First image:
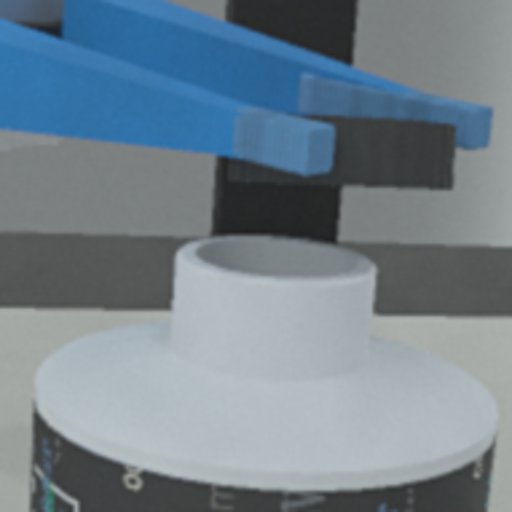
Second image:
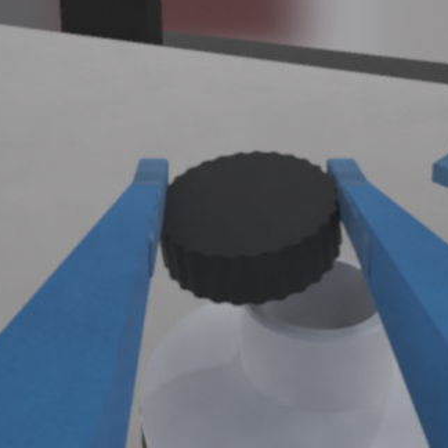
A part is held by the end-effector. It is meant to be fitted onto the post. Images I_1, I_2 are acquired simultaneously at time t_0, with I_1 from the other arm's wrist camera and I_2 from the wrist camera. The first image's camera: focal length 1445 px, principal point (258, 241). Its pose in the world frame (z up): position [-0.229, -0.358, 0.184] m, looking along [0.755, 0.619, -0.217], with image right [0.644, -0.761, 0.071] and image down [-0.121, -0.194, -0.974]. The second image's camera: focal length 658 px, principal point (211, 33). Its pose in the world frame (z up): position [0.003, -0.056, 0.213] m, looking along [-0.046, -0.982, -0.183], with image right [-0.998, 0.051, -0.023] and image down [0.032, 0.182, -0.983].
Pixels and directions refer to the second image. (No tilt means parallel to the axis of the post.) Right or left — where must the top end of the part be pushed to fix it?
It must be pushed to the right.
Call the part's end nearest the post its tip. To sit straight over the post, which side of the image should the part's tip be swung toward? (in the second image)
Left
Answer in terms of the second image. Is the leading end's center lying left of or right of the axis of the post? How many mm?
left, 15.4 mm
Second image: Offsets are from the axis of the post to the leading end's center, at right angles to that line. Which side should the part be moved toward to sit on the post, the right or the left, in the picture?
right
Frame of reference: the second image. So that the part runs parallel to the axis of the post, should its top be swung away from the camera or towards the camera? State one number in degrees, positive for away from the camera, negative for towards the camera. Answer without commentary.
9
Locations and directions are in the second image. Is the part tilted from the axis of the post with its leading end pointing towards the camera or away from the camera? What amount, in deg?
away, 9°
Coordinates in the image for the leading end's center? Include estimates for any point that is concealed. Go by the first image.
(340, 185)
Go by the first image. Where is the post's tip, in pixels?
(276, 257)
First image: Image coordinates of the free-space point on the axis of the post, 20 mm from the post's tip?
(284, 149)
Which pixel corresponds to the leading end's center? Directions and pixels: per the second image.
(251, 241)
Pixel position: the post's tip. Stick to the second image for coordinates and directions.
(317, 290)
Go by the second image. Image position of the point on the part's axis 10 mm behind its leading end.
(246, 205)
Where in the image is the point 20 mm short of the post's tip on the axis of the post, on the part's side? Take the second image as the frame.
(317, 211)
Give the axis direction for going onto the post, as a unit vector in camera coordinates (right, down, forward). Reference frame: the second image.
[0.02, 0.98, 0.18]
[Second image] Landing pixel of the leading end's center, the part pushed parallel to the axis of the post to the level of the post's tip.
(251, 288)
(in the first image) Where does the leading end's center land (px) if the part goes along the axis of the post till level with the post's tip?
(335, 249)
